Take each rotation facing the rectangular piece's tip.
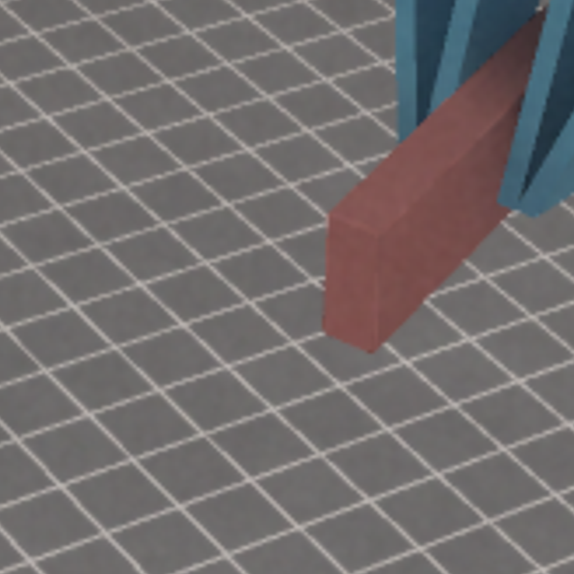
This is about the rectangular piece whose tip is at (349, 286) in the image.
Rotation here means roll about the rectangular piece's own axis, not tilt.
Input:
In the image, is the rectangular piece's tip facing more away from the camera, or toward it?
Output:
Toward
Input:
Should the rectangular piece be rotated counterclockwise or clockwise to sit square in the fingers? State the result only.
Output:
Clockwise
